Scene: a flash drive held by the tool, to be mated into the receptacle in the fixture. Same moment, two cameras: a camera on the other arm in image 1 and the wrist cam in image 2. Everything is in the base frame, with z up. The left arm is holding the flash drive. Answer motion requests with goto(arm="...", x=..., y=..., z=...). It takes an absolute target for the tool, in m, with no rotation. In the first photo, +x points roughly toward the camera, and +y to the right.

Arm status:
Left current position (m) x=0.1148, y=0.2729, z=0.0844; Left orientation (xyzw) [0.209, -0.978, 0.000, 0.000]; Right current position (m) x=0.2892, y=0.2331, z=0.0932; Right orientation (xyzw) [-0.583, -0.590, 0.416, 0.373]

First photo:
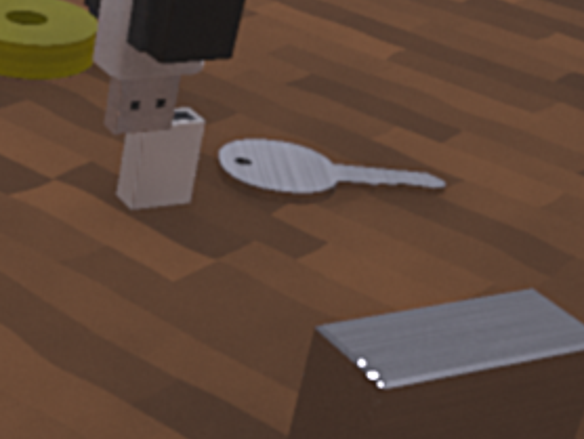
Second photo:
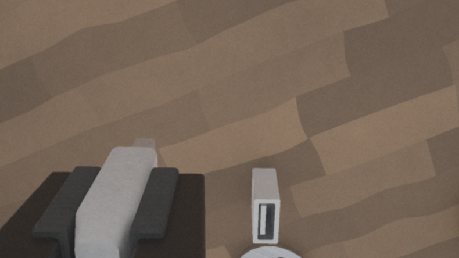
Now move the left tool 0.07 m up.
goto(arm="left", x=0.1148, y=0.2729, z=0.1544)
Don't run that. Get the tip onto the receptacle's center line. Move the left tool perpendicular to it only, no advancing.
goto(arm="left", x=0.0768, y=0.2839, z=0.0844)
